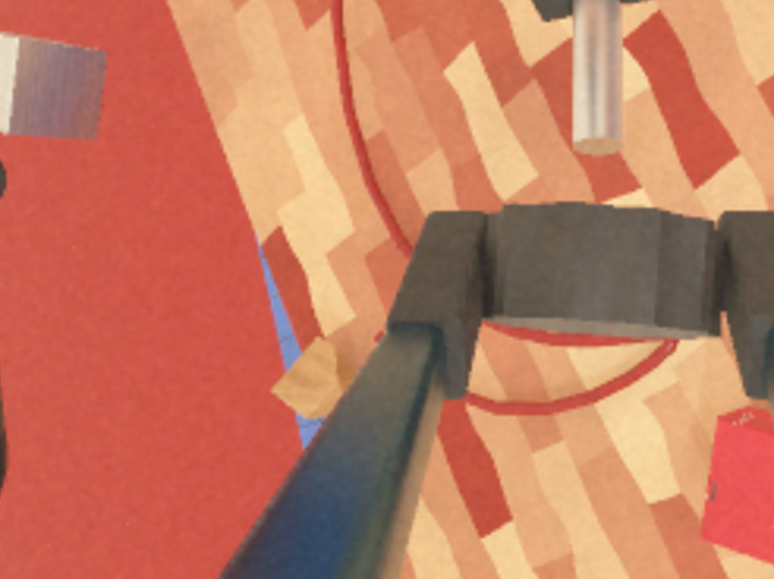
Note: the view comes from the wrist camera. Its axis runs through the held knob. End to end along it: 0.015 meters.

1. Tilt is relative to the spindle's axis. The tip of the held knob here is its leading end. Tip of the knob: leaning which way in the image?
Right

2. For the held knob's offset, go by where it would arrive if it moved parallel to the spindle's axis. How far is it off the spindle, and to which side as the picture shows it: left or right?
1 mm to the right

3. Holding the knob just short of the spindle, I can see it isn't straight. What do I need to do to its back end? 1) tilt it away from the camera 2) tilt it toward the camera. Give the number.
2

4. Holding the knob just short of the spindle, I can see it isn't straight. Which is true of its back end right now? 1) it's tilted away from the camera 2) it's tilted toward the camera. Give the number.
1
